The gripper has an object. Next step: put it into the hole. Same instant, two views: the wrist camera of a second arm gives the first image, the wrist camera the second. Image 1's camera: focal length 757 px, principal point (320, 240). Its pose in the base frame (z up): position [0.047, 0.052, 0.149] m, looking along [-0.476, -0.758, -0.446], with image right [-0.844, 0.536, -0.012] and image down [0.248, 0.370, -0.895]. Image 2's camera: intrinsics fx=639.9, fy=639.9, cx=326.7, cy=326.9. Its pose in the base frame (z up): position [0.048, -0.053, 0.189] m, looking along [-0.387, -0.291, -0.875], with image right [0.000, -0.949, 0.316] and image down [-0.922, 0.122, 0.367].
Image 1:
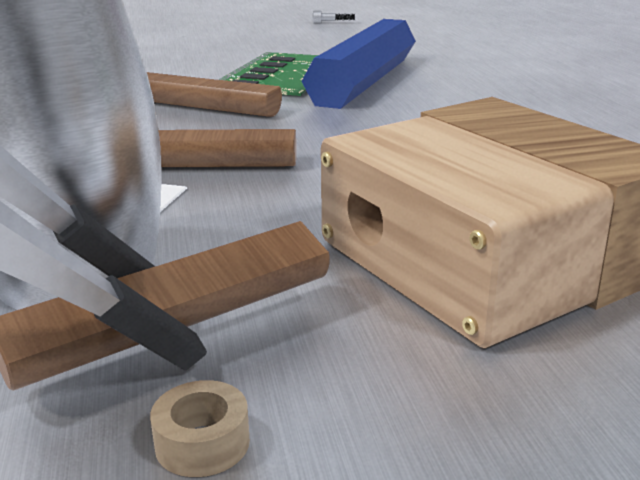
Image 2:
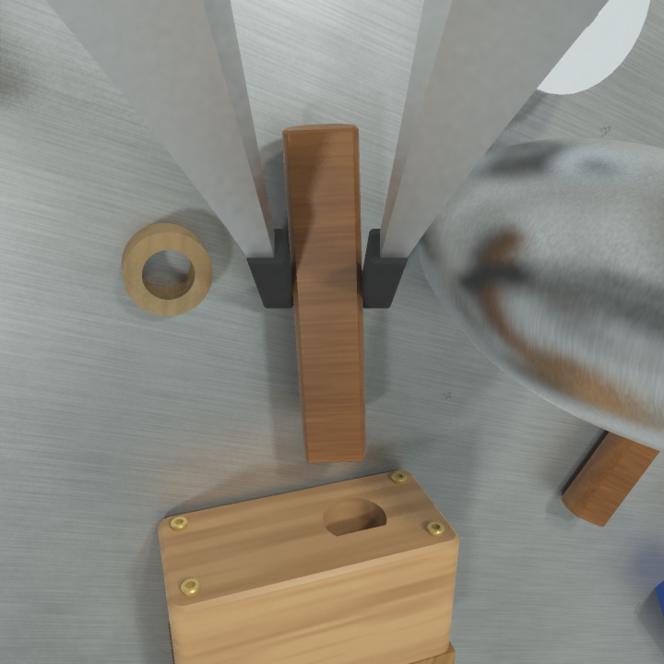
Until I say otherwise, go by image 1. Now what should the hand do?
Twist the object 18.4° counterclockwise, as seen from its back end. Move the object 4.4 mm up in the image and 2.9 mm farther from the camera. Then slide it straight in.
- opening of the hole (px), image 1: (364, 216)
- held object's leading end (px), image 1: (313, 248)
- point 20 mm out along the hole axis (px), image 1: (303, 233)
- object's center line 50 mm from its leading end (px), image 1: (132, 309)
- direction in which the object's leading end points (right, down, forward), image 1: [0.82, -0.28, 0.50]
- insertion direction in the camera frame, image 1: [0.84, -0.25, 0.48]
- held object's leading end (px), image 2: (335, 453)
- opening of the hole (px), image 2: (354, 518)
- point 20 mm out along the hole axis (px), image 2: (355, 454)
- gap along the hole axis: 19.9 mm
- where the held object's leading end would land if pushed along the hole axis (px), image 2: (334, 516)
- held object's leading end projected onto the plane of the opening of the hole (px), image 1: (374, 229)

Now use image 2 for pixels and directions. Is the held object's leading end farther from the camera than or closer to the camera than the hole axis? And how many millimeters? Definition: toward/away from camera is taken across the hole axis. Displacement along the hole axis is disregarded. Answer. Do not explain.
farther, 0.5 mm
